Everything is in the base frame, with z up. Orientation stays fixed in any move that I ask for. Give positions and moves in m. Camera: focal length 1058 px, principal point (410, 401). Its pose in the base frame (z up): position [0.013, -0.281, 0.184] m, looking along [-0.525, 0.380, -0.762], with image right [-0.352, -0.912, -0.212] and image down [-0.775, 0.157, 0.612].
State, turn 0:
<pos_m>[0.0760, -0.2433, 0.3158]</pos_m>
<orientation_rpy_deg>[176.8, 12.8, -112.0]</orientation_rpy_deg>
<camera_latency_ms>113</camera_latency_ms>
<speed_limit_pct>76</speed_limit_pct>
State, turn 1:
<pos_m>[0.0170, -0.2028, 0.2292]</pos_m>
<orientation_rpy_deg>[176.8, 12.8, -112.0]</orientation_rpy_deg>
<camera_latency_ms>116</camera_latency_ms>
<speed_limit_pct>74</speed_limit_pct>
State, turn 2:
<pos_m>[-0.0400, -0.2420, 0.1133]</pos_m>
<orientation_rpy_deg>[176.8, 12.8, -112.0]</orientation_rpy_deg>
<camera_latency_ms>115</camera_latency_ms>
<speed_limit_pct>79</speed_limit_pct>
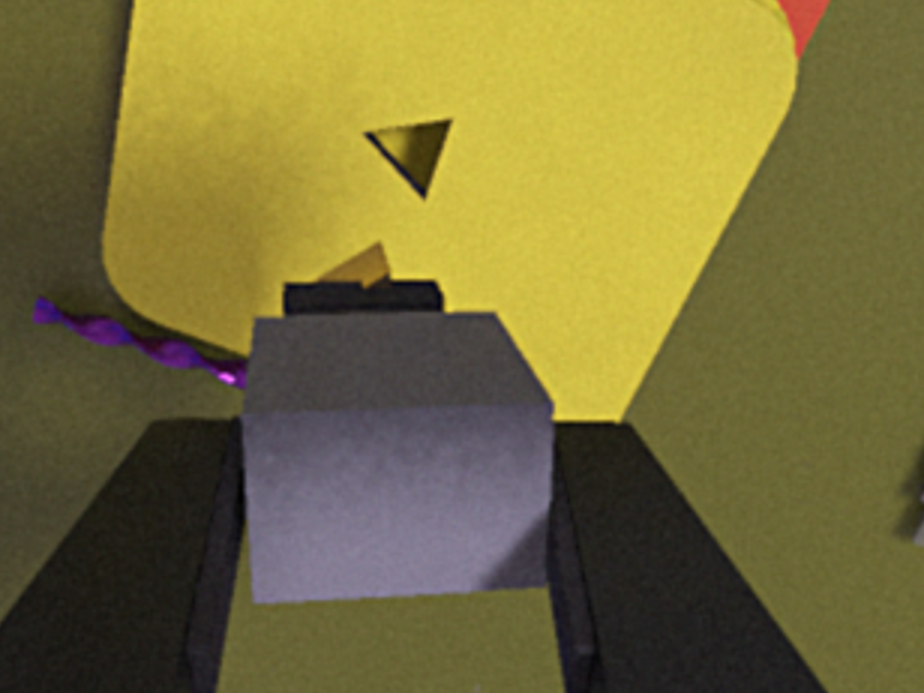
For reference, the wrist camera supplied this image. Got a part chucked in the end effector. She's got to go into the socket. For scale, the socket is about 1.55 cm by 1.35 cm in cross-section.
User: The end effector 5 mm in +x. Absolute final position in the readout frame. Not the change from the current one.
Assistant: [-0.0350, -0.2420, 0.1133]
